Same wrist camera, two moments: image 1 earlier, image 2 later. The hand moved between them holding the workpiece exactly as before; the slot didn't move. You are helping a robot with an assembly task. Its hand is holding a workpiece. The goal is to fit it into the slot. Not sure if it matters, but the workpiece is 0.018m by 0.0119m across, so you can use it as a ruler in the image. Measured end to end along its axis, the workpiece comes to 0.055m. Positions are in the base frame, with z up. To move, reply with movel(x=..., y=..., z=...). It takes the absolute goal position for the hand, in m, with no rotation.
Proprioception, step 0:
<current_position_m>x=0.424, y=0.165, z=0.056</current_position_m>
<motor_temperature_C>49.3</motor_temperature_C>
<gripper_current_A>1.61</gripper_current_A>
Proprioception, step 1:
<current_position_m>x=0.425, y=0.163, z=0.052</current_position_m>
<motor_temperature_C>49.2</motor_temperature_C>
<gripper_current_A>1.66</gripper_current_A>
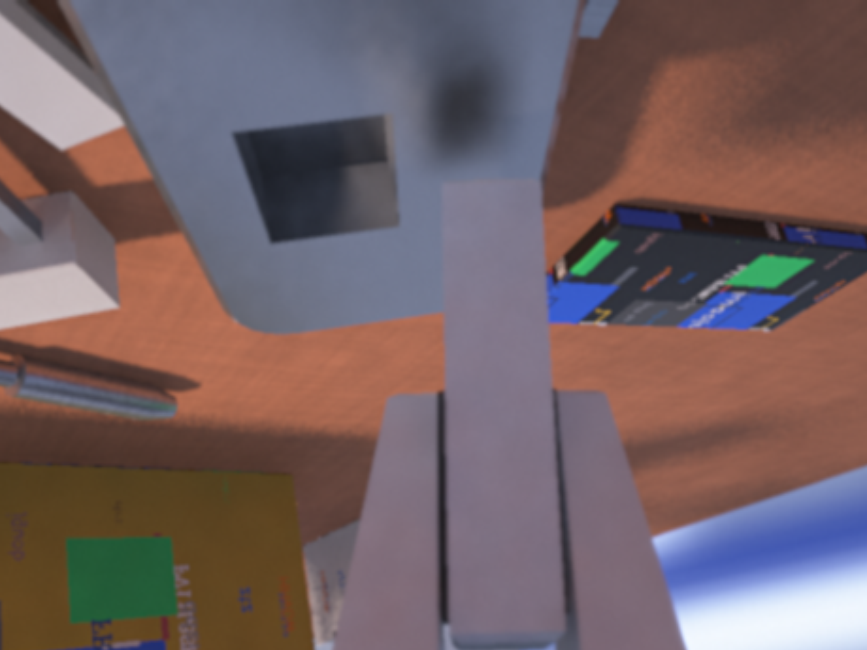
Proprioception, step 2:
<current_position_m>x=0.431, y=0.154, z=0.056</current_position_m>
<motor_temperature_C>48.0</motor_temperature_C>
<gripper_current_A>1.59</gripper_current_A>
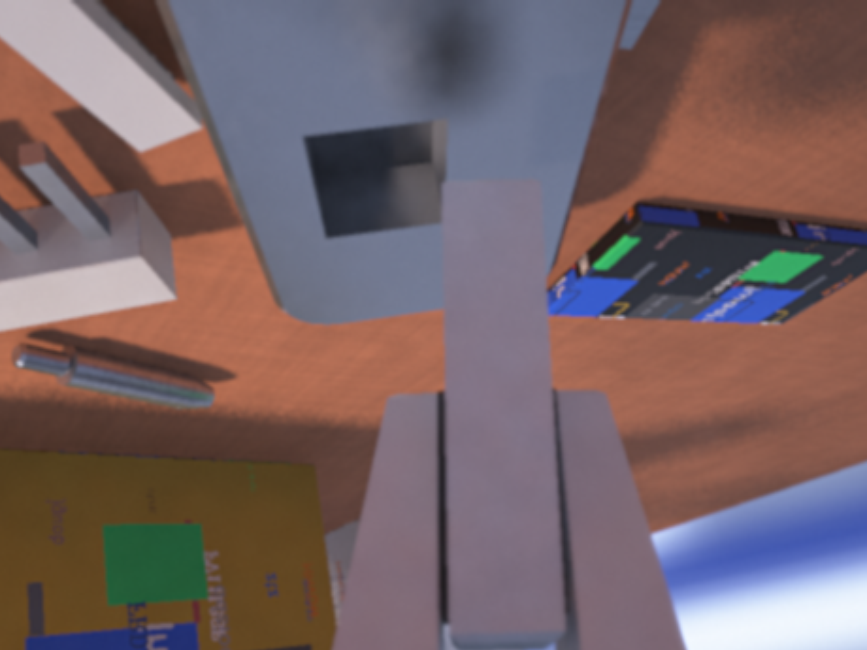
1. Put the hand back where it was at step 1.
movel(x=0.425, y=0.163, z=0.052)
